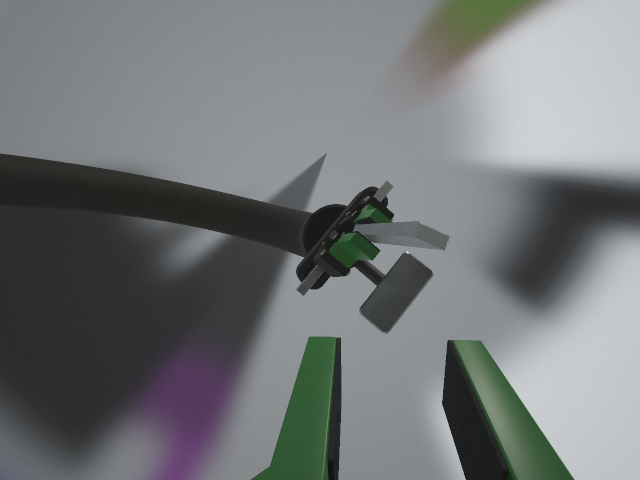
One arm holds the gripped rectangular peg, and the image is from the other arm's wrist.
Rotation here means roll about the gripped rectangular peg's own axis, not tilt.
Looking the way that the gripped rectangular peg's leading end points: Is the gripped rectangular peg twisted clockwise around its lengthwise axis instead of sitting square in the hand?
Yes
